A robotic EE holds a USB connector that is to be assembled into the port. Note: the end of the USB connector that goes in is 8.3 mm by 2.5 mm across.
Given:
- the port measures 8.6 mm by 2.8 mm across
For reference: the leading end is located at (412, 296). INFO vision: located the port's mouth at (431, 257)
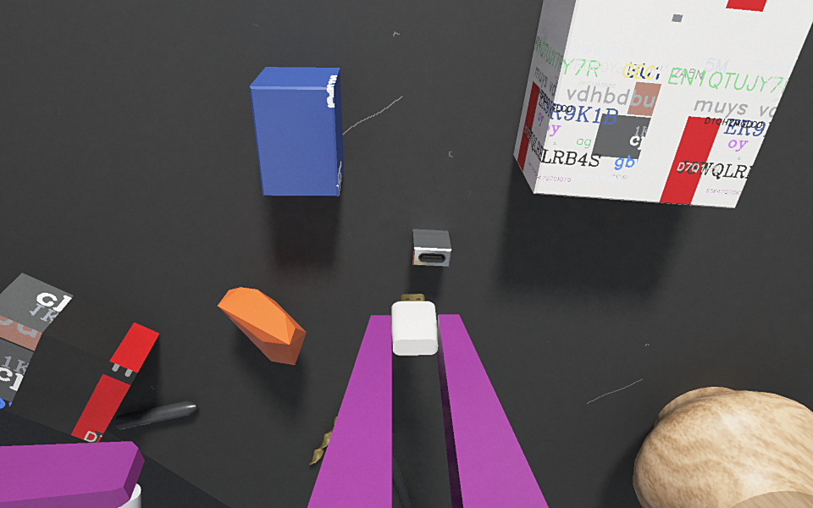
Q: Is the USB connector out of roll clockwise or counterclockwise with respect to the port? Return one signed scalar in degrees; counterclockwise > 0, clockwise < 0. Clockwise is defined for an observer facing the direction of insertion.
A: +4
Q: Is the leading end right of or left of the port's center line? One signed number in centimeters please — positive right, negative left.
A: -0.8
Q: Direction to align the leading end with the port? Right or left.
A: Right
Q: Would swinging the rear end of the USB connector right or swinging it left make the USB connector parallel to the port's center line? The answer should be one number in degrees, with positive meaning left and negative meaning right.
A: 0
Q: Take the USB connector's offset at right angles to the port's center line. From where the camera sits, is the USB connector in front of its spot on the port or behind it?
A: behind
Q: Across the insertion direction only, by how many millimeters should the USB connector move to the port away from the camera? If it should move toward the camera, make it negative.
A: -10 mm
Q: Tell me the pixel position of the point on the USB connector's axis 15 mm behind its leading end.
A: (414, 323)
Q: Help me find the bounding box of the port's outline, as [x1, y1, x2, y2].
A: [419, 253, 444, 261]
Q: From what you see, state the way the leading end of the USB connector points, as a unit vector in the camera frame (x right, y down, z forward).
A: [-0.02, -0.51, 0.86]
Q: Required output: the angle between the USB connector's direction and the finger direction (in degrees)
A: 0
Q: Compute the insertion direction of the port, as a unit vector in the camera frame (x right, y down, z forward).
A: [-0.02, -0.51, 0.86]
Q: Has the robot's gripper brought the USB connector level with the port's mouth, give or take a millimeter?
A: No
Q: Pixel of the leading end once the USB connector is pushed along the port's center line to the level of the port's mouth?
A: (411, 285)
